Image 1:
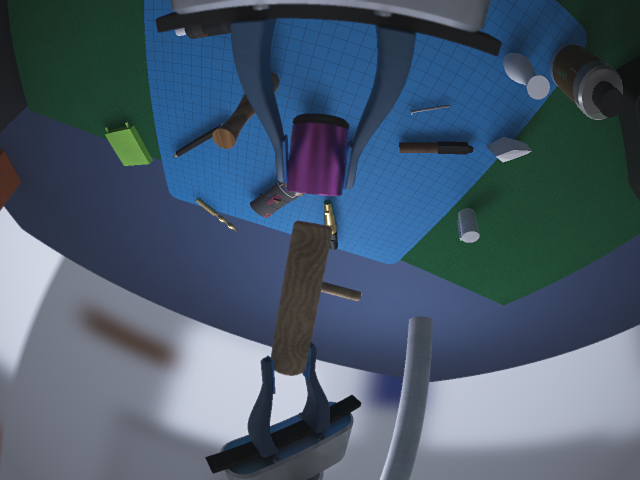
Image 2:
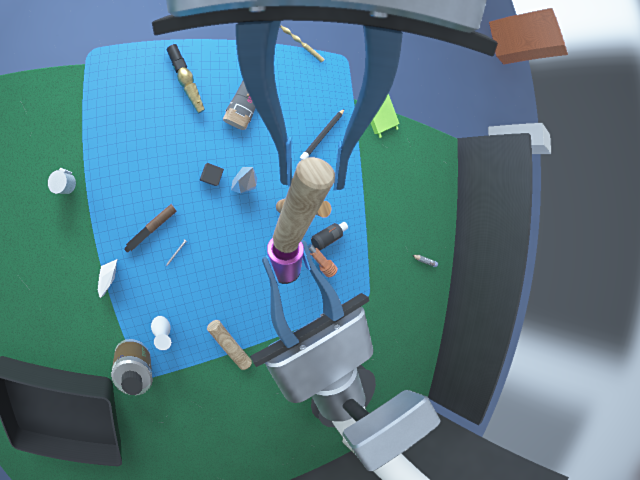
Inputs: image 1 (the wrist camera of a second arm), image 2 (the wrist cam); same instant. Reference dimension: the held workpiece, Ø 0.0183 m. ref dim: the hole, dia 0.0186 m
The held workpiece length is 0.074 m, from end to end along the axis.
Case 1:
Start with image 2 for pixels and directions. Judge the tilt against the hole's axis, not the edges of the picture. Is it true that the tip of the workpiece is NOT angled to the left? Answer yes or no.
no
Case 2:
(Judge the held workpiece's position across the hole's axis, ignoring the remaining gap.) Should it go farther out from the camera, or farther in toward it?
Farther out from the camera, 3 mm.
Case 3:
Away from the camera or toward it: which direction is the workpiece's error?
Toward the camera.
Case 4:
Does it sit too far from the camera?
No.
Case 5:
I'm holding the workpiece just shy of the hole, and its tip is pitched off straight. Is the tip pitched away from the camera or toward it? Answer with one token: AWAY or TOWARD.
AWAY
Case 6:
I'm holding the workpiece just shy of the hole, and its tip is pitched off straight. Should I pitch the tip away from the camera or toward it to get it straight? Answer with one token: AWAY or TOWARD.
TOWARD
